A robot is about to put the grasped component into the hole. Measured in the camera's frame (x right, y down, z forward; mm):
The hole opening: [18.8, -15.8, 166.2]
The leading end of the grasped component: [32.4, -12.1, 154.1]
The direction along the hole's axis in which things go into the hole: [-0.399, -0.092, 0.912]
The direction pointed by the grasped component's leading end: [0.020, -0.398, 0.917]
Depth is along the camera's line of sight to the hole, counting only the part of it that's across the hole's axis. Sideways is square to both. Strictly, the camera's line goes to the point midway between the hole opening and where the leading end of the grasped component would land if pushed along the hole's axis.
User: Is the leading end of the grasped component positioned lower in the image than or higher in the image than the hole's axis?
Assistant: lower

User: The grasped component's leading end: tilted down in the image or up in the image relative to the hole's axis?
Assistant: up

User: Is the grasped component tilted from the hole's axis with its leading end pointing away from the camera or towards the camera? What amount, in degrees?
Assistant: away, 24°

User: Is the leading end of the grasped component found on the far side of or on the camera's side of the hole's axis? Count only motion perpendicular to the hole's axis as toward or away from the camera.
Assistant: far side
